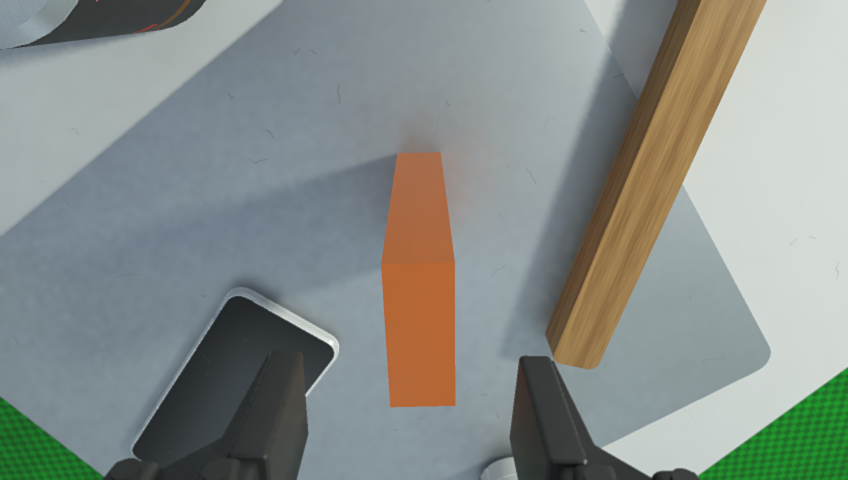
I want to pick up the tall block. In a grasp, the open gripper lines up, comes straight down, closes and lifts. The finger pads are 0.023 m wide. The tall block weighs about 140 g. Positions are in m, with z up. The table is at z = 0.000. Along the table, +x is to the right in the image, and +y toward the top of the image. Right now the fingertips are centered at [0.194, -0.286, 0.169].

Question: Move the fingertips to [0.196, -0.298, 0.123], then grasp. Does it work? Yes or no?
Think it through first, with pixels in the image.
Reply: Open fingertips: [342, 329] and [495, 332]
Their height above the table: 0.123 m
Way in: clear.
The fingers overlap it by 0.005 m from their tips.
Width at the pads: 0.022 m
Once gripped, the pads press on it head-on.
Weight: about 140 g
Center of mass: [420, 253], 0.001 m horizontally from the middle of where it's gripped
The pads can hold that.
Answer: Yes

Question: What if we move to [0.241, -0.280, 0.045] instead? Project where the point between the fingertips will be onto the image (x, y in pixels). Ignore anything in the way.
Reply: [519, 198]

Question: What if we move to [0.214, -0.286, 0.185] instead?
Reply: [504, 446]

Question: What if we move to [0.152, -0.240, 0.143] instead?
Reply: [240, 179]

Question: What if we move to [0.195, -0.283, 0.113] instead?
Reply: [417, 274]

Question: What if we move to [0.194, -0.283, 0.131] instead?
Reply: [412, 302]

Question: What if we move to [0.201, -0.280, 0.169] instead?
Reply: [438, 375]

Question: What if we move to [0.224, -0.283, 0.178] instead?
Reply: [543, 412]

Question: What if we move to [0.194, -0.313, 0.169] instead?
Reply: [411, 476]
